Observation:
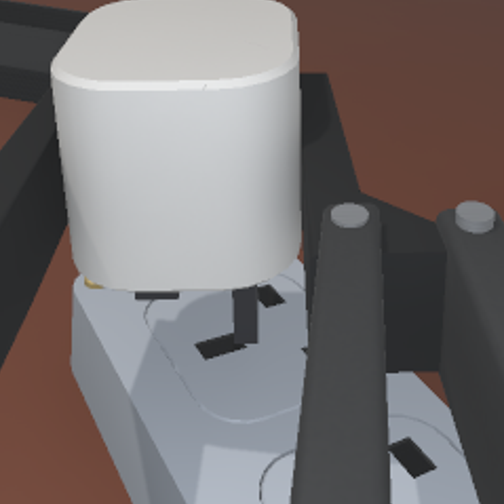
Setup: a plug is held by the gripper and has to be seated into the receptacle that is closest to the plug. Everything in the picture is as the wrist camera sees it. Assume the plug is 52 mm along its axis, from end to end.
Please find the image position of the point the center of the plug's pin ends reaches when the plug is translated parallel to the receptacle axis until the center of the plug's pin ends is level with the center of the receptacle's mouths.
[193, 359]
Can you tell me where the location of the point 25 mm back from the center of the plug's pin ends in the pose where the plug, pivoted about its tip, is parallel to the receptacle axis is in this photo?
[207, 172]
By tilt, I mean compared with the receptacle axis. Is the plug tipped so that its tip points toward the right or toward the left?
Its tip points toward the right.
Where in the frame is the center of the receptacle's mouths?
[253, 336]
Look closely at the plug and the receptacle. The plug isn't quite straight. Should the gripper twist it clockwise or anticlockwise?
anticlockwise
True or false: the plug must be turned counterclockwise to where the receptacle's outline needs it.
True
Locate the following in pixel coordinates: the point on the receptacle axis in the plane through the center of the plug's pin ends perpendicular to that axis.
[259, 273]
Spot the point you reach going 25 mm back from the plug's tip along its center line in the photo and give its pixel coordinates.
[191, 176]
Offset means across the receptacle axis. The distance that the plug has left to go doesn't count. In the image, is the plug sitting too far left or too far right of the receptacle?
Left
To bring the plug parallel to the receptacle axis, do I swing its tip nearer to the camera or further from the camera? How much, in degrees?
Nearer, 4°
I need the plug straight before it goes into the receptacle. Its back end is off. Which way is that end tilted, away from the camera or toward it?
Toward the camera.
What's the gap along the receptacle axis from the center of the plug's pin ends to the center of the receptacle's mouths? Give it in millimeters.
14.5 mm
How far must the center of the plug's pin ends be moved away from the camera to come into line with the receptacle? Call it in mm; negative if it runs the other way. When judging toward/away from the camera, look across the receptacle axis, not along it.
8.2
